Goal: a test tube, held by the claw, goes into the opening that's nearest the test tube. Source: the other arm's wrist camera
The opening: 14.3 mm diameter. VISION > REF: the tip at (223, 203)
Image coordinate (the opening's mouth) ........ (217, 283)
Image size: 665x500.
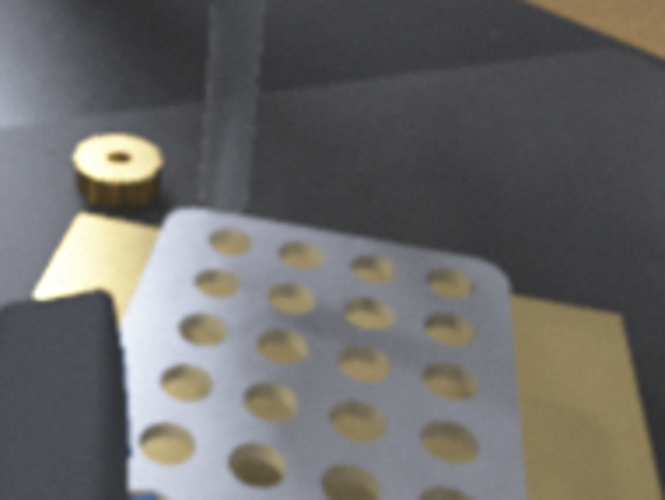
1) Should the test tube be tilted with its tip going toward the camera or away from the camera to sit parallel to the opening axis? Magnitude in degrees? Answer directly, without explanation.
0°

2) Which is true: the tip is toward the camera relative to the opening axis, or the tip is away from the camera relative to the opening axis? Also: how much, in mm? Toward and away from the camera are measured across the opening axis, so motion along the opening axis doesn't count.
0 mm

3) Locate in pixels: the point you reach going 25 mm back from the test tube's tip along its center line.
(229, 127)

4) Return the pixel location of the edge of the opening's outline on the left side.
(193, 280)

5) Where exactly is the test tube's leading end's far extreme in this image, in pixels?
(224, 192)

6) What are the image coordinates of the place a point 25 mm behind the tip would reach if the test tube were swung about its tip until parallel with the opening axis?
(228, 127)

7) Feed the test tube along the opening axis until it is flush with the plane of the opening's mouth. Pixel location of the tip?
(217, 283)
